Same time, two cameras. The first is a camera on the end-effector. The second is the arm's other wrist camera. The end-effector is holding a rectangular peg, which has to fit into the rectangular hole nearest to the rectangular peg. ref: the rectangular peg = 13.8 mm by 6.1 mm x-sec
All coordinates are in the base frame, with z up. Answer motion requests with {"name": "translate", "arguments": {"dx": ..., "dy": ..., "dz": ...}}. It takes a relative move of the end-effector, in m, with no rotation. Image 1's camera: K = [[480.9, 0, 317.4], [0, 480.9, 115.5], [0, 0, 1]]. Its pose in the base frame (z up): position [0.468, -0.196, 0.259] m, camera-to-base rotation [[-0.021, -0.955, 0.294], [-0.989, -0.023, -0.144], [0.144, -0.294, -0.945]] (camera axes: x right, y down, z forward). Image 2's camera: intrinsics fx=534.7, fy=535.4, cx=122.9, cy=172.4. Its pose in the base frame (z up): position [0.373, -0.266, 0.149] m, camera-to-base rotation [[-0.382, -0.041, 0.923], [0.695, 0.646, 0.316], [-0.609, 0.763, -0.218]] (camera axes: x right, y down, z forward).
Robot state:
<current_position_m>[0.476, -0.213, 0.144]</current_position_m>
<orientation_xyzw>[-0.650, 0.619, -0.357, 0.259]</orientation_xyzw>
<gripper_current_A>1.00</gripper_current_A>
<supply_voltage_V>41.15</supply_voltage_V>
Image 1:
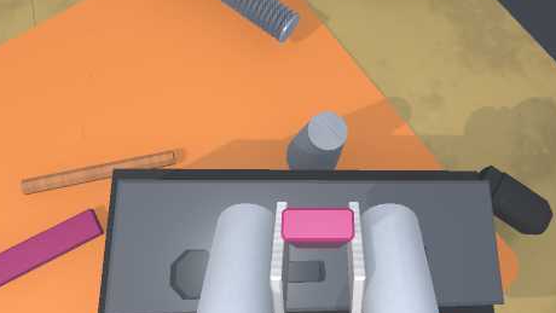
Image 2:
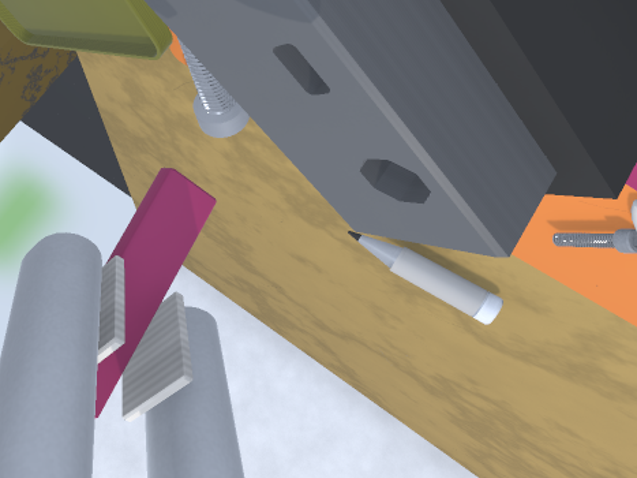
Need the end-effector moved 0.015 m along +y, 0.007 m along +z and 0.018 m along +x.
{"name": "translate", "arguments": {"dx": 0.018, "dy": 0.015, "dz": 0.007}}
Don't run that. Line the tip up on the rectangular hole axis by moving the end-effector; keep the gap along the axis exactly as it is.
{"name": "translate", "arguments": {"dx": -0.010, "dy": 0.000, "dz": 0.000}}
